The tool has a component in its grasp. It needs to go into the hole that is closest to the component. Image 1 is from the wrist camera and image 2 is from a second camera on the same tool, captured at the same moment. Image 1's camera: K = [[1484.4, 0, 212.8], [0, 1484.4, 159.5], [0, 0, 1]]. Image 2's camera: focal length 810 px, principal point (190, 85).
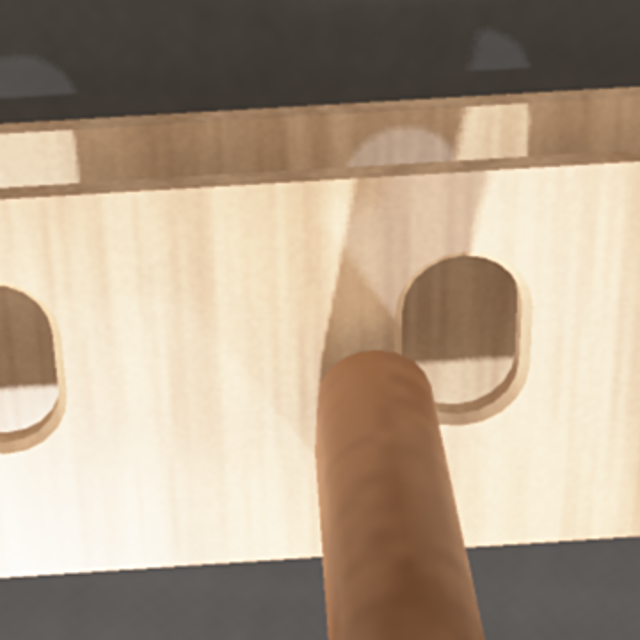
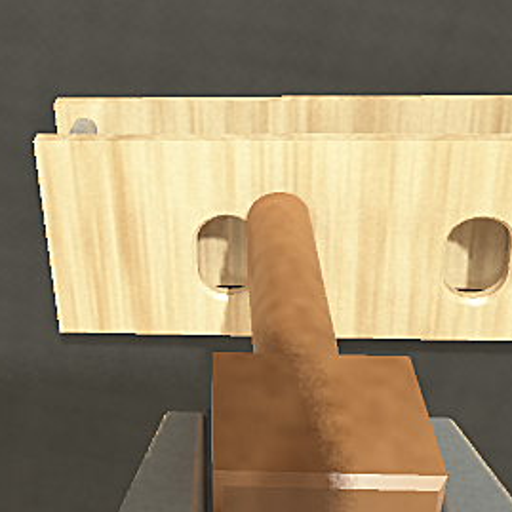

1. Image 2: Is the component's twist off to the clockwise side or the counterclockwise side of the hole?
clockwise

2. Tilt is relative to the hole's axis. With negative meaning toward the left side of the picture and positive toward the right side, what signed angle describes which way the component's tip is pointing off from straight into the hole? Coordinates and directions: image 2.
-4°

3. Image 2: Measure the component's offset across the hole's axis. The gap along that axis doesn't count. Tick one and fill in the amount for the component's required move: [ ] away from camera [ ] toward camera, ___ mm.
Away from camera, 7.7 mm

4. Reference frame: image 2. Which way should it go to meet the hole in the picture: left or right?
Left

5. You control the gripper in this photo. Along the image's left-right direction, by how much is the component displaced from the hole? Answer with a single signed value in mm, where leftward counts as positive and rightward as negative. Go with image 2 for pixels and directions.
-8.8 mm
